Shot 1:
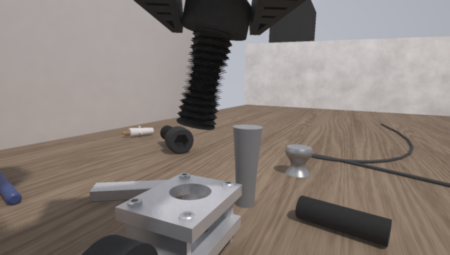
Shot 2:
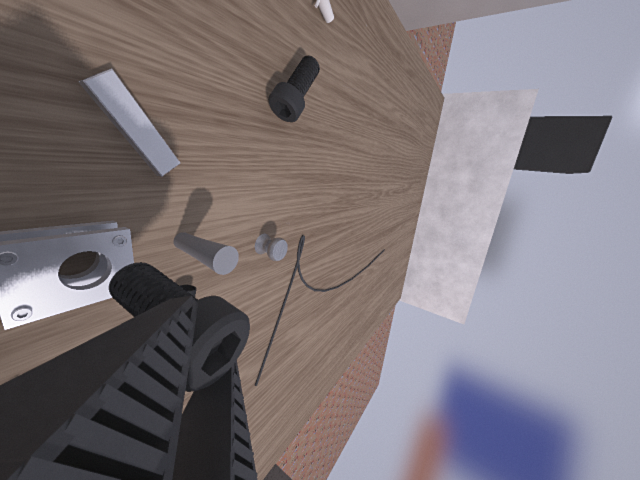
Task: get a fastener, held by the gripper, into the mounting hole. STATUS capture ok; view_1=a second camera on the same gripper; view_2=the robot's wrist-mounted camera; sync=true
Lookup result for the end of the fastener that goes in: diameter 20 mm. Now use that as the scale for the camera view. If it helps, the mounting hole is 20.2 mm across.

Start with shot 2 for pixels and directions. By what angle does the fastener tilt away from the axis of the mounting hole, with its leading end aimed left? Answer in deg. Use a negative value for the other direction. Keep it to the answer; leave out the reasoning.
+3

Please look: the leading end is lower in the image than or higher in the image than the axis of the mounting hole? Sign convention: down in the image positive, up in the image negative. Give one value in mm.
-0.9

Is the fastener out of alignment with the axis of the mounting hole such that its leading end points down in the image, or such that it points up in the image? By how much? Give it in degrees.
Up, 10 deg

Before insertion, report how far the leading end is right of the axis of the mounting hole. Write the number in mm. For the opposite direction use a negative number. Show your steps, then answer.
Leading end at [133, 280], mounting hole at [86, 270]
Gap along the axis ≈ 30.6 mm
Pushed straight in, it lands at [107, 261]
Its miss has a component of 22.5 px right
Scale that way ≈ 2.55 px/mm
Offset = 22.5 / 2.55 = 8.8 mm
Answer: +8.8

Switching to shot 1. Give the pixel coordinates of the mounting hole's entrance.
[190, 191]

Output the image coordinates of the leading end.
[195, 125]

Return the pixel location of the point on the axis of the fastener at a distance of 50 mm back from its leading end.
[216, 21]

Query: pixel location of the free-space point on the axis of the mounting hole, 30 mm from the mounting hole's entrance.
[190, 129]

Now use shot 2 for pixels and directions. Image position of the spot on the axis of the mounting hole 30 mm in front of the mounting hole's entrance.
[110, 291]

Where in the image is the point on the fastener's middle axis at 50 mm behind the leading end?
[204, 338]

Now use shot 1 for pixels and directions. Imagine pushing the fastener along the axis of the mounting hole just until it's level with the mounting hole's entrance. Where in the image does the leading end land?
[195, 184]

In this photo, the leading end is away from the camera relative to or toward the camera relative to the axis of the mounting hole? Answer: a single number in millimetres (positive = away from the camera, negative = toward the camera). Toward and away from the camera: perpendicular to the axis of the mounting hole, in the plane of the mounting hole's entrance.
+8.6
